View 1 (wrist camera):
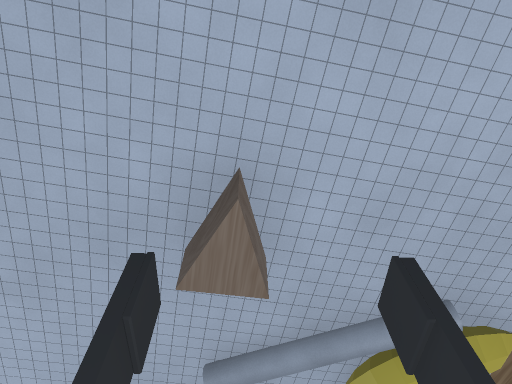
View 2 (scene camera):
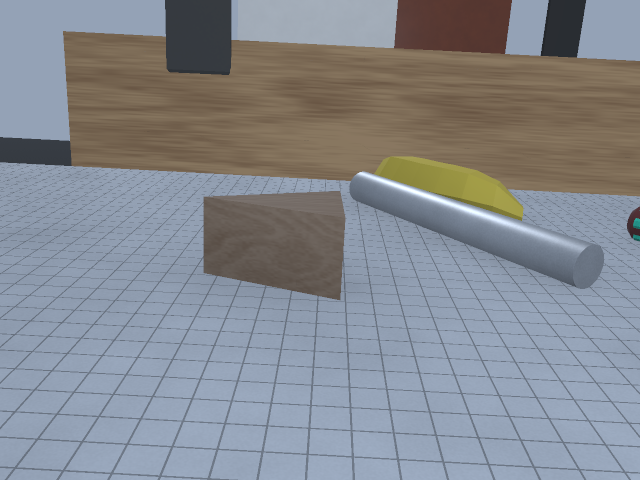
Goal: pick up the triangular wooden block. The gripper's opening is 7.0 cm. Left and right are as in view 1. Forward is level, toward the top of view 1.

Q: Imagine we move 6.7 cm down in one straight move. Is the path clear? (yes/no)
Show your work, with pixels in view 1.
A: Path of the gripper's tip: (272, 279) to (263, 181)
Height above the table: 8.2 cm to 1.5 cm
Nothing is in the way.
Answer: yes

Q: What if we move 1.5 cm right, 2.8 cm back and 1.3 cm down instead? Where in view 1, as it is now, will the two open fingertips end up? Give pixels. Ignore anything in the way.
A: (214, 308) and (396, 310)

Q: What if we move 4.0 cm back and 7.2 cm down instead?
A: (197, 241) and (325, 243)

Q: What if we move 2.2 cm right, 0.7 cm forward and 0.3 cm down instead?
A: (231, 253) and (456, 256)

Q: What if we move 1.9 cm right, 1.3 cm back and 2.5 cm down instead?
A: (227, 258) and (404, 260)
